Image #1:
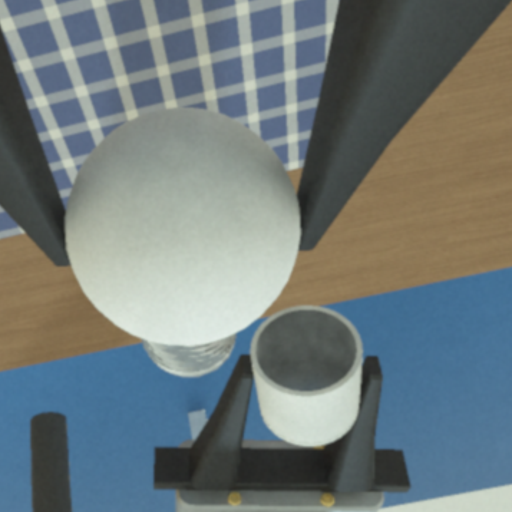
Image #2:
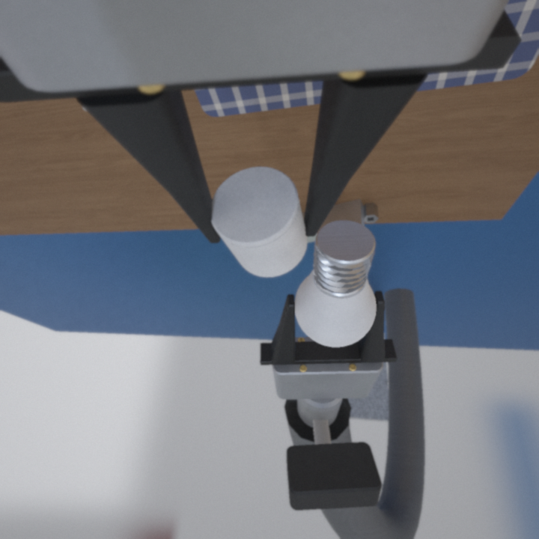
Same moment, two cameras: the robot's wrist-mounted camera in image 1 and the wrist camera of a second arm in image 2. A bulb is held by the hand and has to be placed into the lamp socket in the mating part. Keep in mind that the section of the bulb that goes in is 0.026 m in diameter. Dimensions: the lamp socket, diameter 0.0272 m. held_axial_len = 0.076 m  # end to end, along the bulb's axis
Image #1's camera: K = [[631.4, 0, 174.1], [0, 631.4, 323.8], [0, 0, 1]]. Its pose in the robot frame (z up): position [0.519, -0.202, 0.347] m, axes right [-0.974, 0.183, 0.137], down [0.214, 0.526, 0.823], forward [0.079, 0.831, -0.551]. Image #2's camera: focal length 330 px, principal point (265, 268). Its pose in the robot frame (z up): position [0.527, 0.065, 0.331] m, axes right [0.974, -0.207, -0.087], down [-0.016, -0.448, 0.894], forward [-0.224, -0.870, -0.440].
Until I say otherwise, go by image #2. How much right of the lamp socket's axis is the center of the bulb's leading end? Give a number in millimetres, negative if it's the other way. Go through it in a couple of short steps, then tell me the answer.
Leading end at (345, 239), lamp socket at (270, 242)
Gap along the axis ≈ 10.7 mm
Pushed straight in, it lands at (345, 227)
Its miss has a component of 76.4 px right
Scale that way ≈ 2.51 px/mm
Offset = 76.4 / 2.51 = 30.4 mm
So: 30.4
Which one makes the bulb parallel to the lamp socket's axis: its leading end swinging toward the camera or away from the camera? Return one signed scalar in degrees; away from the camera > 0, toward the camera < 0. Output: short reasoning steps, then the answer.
Leading end at (345, 239)
50 mm back along its center line: (334, 302)
If it were straight, that would be at (344, 279)
The difference has a component of 21.5 px toward the camera
At about 1.73 px/mm, that's 21.5 / 1.73 = 12.4 mm
Its rear end leans asin(12.4 / 50) = 14° that way, so its leading end points away from the camera
So: -14
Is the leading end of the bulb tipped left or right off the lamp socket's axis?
Right
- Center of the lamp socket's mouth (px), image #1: (305, 348)
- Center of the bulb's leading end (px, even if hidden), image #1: (188, 332)
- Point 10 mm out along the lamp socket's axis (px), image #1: (304, 327)
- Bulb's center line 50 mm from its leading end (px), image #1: (183, 240)
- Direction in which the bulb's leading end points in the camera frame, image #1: [0.04, 0.38, 0.93]
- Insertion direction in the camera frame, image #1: [0.19, 0.59, 0.78]
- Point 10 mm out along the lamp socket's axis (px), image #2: (275, 252)
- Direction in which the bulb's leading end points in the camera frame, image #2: [-0.08, -0.61, -0.79]
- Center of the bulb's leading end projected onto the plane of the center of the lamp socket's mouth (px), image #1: (195, 355)
